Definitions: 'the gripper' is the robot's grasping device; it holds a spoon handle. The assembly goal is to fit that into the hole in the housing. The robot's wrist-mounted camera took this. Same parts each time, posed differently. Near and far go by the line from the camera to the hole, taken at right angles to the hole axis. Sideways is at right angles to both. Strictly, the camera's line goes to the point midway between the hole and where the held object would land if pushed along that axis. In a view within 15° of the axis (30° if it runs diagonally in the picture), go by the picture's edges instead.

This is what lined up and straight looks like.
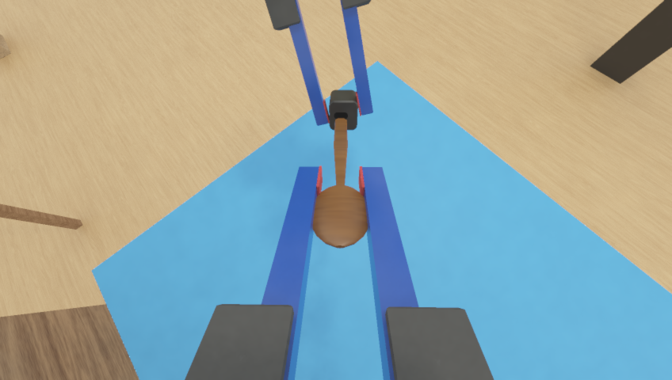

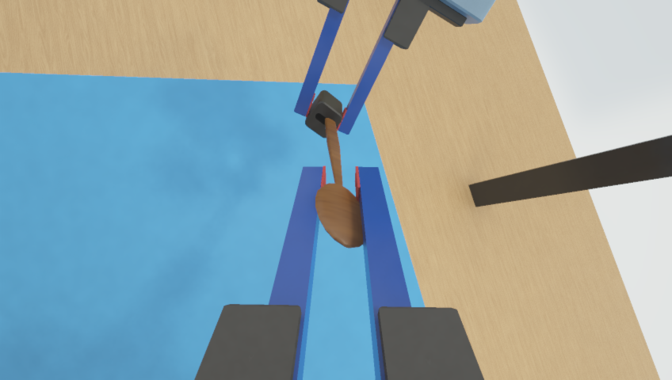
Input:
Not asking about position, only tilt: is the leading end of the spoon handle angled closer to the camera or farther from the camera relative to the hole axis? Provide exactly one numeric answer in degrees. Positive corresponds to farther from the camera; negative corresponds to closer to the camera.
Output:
1.1
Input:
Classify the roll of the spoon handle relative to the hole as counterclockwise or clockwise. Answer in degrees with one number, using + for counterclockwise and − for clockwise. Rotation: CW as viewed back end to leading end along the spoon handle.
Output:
9.3
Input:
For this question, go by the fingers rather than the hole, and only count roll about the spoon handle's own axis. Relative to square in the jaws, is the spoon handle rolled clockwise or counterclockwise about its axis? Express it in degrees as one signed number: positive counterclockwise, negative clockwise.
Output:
-28.5
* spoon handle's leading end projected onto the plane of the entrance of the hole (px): (329, 119)

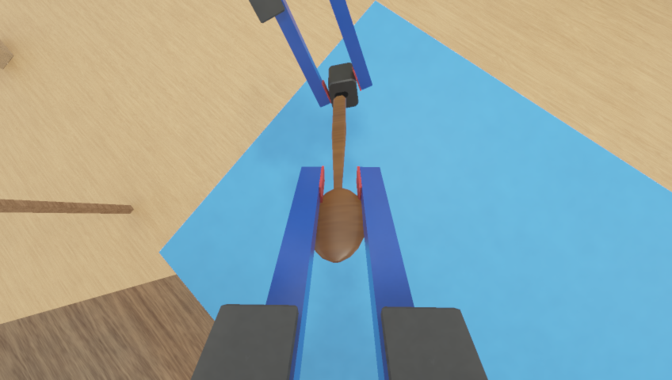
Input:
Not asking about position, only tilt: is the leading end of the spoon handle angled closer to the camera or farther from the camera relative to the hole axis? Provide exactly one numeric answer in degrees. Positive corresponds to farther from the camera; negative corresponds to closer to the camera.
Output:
-0.2
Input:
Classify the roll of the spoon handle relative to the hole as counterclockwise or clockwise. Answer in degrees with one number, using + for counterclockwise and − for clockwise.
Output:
1.9
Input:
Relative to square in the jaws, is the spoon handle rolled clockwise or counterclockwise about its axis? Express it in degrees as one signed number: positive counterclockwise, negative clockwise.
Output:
11.3
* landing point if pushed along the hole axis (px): (338, 82)

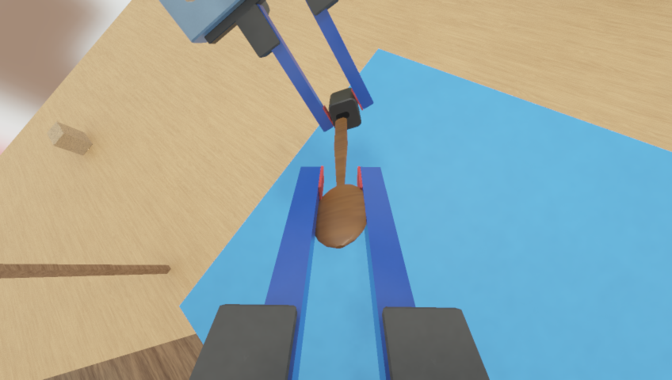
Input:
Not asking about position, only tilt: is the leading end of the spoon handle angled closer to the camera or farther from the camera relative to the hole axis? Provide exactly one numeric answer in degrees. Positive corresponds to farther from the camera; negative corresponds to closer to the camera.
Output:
0.0
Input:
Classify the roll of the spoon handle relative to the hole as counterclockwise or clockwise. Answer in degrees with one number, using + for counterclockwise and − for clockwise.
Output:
1.5
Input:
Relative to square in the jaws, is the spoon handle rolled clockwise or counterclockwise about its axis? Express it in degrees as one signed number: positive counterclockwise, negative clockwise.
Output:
19.1
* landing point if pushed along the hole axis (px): (341, 115)

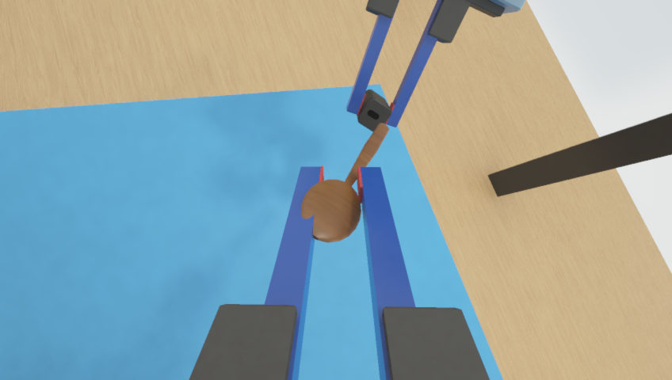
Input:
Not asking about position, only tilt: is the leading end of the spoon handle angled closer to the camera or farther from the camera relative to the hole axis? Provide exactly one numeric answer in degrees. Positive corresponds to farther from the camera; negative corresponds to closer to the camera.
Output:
10.5
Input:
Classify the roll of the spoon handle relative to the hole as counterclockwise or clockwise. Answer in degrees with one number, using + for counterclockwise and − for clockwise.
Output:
4.1
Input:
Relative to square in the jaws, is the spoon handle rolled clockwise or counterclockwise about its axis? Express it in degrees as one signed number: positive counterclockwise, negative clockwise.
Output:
-28.2
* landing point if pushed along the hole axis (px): (380, 114)

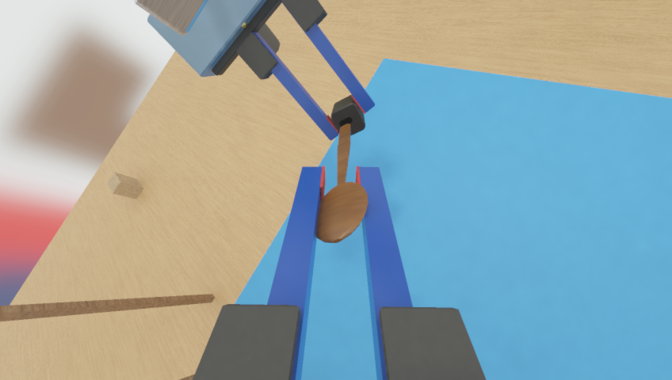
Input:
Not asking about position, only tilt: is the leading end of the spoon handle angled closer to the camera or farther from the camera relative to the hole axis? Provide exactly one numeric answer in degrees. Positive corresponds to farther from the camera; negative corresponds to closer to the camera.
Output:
-0.2
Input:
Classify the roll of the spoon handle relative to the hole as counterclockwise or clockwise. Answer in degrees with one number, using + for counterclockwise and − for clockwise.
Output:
0.0
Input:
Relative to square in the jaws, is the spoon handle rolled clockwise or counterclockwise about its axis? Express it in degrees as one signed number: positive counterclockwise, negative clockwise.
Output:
27.0
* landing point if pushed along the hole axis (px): (345, 122)
